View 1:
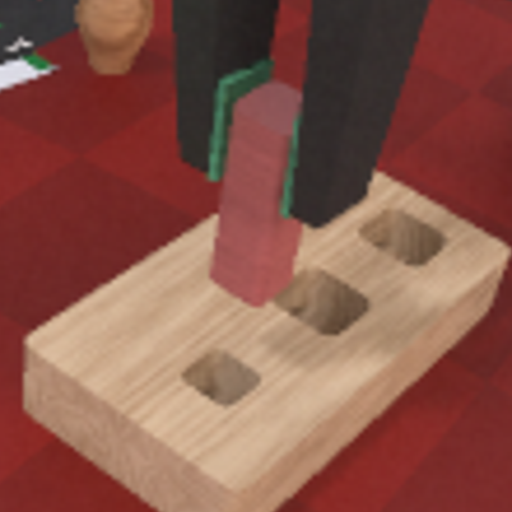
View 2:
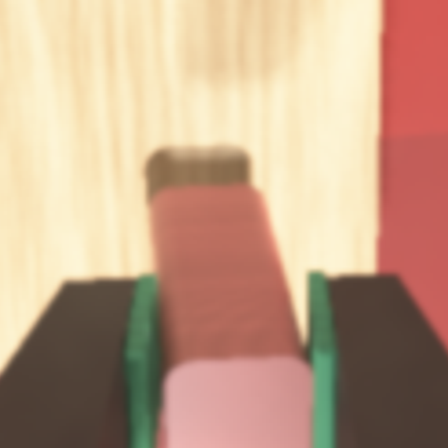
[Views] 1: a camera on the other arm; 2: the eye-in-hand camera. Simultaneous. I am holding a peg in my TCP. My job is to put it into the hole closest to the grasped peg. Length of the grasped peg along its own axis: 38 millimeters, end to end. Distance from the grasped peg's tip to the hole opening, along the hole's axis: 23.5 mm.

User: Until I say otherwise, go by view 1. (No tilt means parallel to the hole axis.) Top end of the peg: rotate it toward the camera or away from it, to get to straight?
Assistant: Away
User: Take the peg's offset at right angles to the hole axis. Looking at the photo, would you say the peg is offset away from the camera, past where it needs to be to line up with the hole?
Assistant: Yes
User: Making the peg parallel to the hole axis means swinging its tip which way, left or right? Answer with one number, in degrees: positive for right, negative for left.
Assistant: -1
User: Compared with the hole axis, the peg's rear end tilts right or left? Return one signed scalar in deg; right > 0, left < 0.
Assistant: -1
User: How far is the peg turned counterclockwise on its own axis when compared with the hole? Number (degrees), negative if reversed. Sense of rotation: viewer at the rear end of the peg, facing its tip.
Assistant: 0
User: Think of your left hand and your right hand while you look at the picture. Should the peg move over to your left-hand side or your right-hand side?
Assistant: It should move over to the left-hand side.
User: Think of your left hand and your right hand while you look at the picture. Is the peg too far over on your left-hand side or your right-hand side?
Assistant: It's too far over on the right-hand side.
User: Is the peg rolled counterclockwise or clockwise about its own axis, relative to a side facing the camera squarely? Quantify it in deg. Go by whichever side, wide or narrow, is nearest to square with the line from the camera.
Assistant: Clockwise, 31 degrees
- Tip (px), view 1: [250, 277]
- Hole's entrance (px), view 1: [221, 377]
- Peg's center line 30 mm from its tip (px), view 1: [274, 145]
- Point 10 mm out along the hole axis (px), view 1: [229, 339]
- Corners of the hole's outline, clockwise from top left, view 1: [175, 376], [216, 345], [266, 378], [226, 410]
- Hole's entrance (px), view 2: [199, 197]
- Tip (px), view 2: [209, 240]
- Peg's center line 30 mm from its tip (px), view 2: [232, 379]
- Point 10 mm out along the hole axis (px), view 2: [203, 225]
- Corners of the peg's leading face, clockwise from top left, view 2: [148, 188], [267, 183], [267, 291], [152, 296]
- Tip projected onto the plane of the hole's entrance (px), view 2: [199, 173]
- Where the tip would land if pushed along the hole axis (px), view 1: [231, 370]
